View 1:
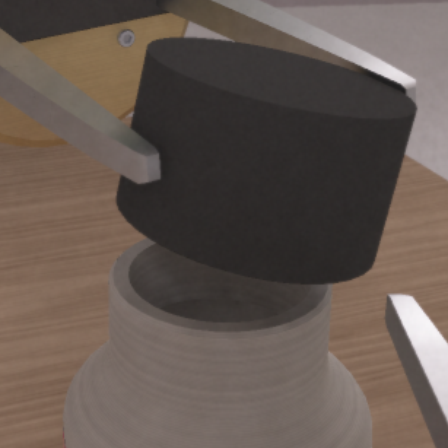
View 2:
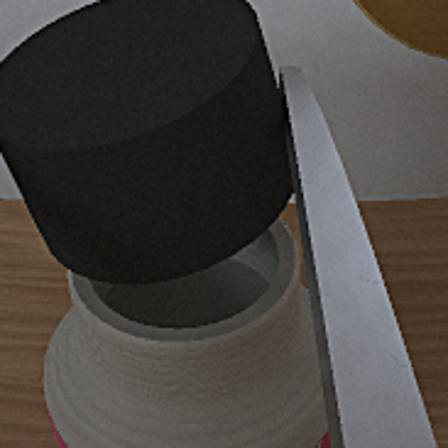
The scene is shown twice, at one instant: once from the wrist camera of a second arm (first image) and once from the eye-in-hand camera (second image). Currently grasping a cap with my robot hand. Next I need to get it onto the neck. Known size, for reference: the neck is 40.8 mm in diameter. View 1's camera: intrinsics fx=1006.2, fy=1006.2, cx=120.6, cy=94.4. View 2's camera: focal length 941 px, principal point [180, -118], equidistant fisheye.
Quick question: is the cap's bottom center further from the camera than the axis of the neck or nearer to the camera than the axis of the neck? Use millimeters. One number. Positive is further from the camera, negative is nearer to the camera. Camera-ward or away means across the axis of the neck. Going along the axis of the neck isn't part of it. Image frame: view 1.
-3.5
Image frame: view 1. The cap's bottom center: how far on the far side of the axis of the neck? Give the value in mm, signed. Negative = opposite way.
-3.5
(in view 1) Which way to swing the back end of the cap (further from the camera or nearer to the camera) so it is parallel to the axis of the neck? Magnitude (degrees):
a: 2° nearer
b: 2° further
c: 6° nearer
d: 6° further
c
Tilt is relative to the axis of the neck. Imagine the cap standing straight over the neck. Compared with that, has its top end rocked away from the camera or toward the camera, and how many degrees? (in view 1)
Away from the camera, 6 degrees.
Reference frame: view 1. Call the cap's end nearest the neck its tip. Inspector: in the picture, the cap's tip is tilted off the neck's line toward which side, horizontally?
Left
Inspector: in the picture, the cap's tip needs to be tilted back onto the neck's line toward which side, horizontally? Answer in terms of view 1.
Right
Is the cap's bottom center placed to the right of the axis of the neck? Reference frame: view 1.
Yes
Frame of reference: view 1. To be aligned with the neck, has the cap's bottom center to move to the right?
No
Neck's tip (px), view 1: [219, 273]
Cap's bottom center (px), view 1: [243, 224]
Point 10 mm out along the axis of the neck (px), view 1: [220, 224]
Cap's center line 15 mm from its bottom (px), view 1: [263, 144]
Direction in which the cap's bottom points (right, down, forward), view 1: [-0.19, 0.95, 0.25]
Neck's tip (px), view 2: [182, 258]
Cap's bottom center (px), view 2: [168, 189]
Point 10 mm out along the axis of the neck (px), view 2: [178, 216]
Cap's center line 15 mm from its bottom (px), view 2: [141, 121]
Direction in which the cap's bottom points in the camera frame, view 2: [0.28, 0.90, 0.33]
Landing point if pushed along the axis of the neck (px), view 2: [173, 239]
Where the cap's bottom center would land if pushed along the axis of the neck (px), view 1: [241, 284]
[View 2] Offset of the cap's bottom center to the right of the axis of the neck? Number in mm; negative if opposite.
-1.2
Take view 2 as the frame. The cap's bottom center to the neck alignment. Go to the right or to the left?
Right
